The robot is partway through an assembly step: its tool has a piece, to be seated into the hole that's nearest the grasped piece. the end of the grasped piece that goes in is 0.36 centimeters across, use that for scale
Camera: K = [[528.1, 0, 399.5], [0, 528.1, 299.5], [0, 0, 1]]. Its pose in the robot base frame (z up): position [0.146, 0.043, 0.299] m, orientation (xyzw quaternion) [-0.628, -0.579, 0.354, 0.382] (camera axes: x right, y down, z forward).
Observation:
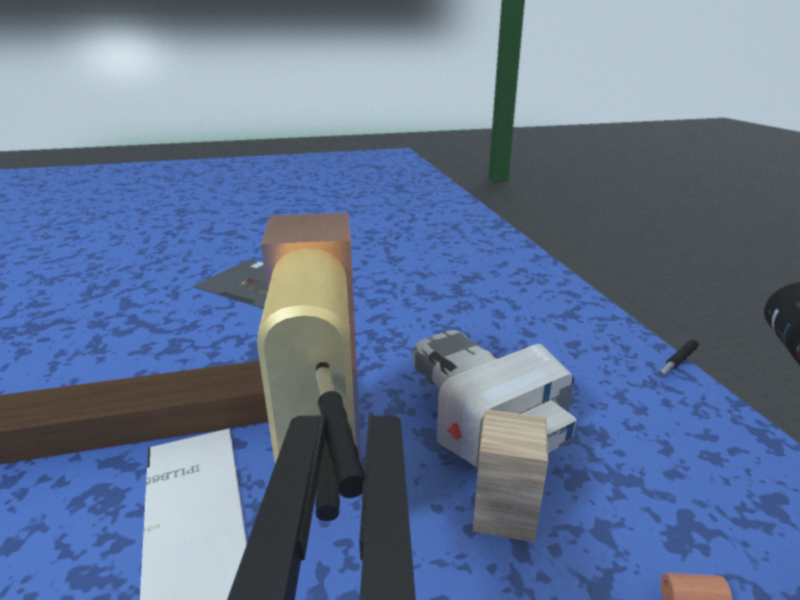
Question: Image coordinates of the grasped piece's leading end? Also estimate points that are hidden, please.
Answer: (322, 373)

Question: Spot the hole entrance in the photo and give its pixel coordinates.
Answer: (322, 368)

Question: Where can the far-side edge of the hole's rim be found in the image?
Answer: (322, 374)

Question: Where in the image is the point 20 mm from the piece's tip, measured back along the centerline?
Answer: (334, 418)

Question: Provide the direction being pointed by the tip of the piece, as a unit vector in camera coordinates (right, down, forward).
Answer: [-0.26, -0.38, 0.89]

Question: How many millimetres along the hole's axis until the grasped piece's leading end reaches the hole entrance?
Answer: 2.2 mm

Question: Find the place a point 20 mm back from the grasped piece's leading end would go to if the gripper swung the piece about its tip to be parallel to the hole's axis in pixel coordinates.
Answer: (321, 424)

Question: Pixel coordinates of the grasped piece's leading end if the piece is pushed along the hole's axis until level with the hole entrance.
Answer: (322, 368)

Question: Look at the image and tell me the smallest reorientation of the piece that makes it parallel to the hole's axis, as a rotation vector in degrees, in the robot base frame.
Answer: [0, 4, -9]

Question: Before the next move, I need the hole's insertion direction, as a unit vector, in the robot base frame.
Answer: [-1.00, -0.04, 0.00]

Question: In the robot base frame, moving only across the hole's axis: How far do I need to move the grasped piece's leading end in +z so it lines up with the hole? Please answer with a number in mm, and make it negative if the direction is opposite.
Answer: 0.0

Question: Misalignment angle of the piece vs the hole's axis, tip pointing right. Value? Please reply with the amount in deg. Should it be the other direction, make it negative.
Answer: -8

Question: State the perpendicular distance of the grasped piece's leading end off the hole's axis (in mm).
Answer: 0.0
